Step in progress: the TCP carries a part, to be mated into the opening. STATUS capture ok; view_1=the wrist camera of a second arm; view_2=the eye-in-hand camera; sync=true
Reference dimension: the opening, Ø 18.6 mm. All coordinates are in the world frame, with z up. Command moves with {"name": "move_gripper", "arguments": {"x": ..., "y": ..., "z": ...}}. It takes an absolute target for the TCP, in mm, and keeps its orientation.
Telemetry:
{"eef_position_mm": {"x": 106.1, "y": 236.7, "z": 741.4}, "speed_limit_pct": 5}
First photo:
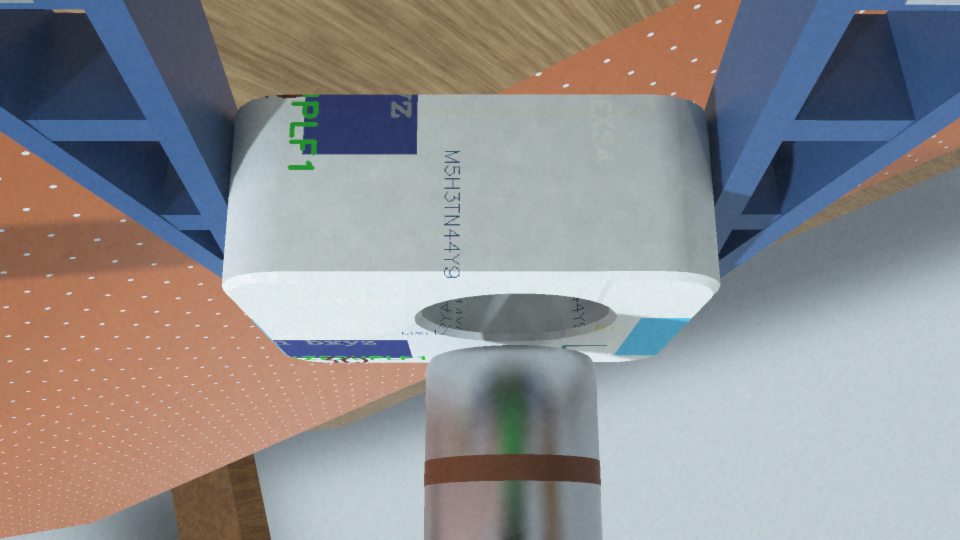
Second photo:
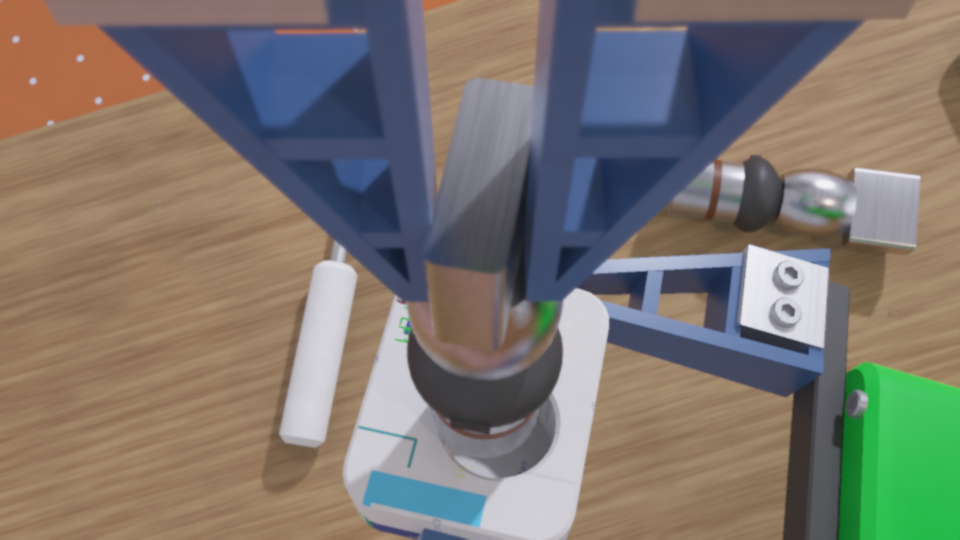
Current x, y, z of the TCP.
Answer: {"x": 106.1, "y": 236.7, "z": 741.4}
